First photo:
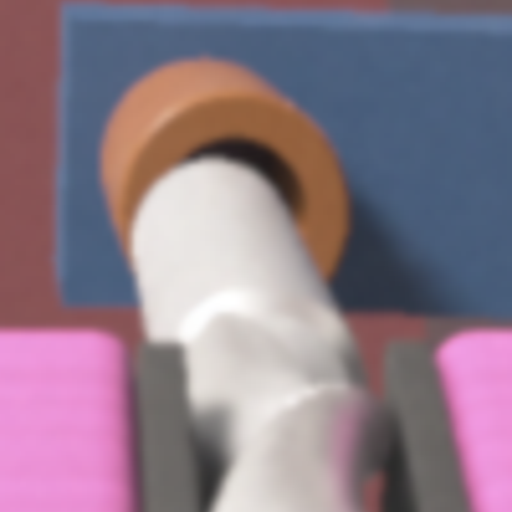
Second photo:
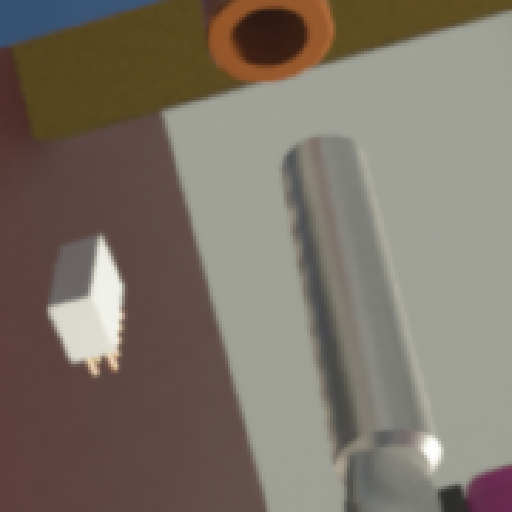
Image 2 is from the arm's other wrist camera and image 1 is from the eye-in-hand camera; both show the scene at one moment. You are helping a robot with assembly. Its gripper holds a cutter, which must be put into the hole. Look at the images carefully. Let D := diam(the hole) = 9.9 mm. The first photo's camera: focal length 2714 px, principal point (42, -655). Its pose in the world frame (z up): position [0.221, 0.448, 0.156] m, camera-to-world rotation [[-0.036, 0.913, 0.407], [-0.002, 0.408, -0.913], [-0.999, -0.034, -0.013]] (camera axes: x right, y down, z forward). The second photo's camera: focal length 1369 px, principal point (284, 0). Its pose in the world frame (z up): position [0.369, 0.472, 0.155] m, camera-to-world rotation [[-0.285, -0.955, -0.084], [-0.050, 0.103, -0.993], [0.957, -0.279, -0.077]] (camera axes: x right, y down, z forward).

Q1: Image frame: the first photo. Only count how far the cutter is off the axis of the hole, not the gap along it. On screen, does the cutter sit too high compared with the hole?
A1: Yes
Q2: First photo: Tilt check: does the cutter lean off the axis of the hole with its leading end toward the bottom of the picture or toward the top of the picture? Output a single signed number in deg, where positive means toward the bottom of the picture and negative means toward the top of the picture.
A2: -2
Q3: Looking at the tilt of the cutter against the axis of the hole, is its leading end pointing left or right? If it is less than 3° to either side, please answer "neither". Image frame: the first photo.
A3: neither
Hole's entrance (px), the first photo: (235, 211)
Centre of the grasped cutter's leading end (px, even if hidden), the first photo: (212, 241)
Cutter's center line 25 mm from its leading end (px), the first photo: (242, 329)
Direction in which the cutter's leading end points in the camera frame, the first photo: [0.00, 0.15, 0.99]
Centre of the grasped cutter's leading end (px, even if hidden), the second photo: (321, 160)
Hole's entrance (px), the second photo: (269, 37)
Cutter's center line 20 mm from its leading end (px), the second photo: (351, 295)
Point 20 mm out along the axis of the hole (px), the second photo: (289, 151)
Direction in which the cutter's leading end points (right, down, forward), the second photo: [-0.13, -0.59, 0.79]
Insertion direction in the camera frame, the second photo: [-0.12, -0.63, 0.77]
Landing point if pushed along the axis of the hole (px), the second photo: (297, 35)
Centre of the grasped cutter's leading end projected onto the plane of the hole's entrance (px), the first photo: (186, 195)
